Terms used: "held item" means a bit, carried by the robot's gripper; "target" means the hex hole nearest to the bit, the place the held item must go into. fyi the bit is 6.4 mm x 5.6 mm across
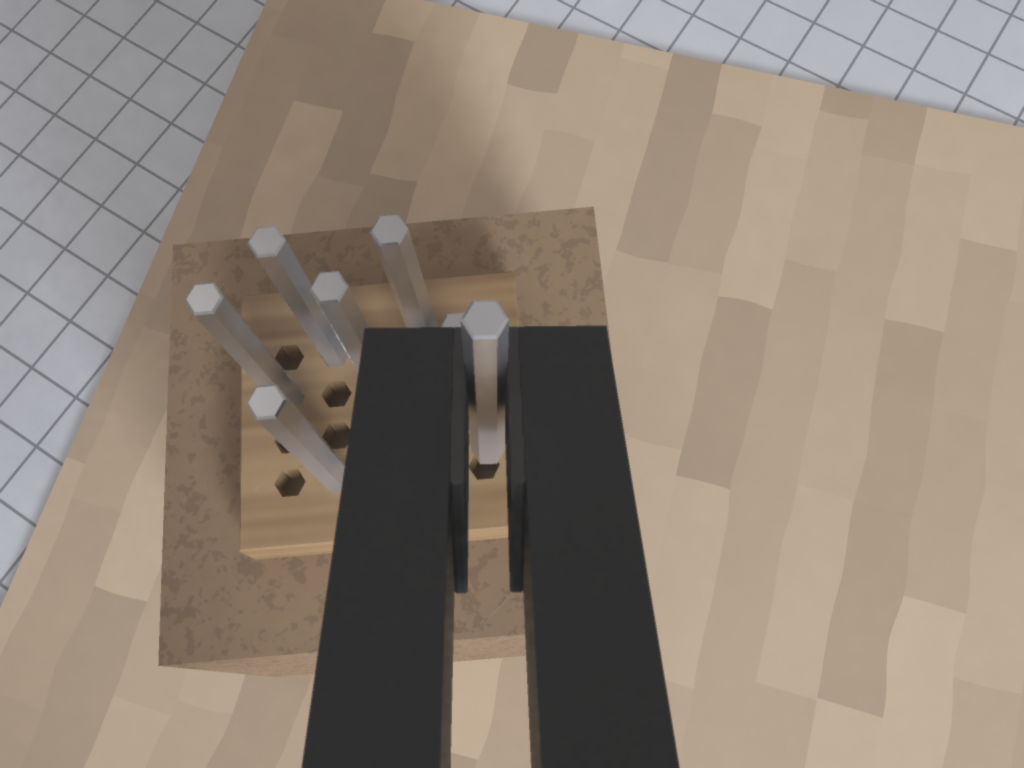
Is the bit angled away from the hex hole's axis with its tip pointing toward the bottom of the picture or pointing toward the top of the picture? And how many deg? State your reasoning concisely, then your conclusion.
Tip at (488, 450)
50 mm back along its center line: (485, 352)
If it were straight, that would be at (466, 362)
The difference has a component of 10.5 px toward the top of the picture
At about 6.58 px/mm, that's 10.5 / 6.58 = 1.6 mm
Its upper end leans asin(1.6 / 50) = 2° that way, so its tip points toward the bottom of the picture
Answer: down, 2°
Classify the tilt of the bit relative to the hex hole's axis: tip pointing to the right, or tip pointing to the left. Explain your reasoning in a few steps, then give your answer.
Tip at (488, 450)
50 mm back along its center line: (485, 352)
If it were straight, that would be at (466, 362)
The difference has a component of 19.2 px to the right
At about 6.98 px/mm, that's 19.2 / 6.98 = 2.8 mm
Its upper end leans asin(2.8 / 50) = 3° that way, so its tip points to the left
Answer: left
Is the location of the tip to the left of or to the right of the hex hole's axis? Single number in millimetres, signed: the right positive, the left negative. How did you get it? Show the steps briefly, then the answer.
Tip at (488, 450), hex hole at (484, 465)
Gap along the axis ≈ 16.9 mm
Pushed straight in, it lands at (493, 470)
Its miss has a component of 9.1 px to the right
Scale that way ≈ 4.79 px/mm
Offset = 9.1 / 4.79 = 1.9 mm
Answer: 1.9
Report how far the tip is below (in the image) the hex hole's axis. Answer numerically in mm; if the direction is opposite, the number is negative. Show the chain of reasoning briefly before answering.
Tip at (488, 450), hex hole at (484, 465)
Gap along the axis ≈ 16.9 mm
Pushed straight in, it lands at (493, 470)
Its miss has a component of 4.9 px toward the bottom of the picture
Scale that way ≈ 4.68 px/mm
Offset = 4.9 / 4.68 = 1.0 mm
Answer: 1.0
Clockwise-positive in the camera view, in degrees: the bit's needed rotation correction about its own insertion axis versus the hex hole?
-3°
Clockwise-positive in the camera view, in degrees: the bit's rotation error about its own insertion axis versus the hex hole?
3°
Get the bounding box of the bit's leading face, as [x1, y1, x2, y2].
[472, 436, 503, 464]
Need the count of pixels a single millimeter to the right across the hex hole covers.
4.8
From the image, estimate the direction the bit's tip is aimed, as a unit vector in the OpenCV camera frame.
[-0.02, 0.35, 0.94]
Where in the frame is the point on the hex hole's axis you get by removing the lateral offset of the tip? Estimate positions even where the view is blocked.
(478, 445)
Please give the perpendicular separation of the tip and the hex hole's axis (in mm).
2.2 mm
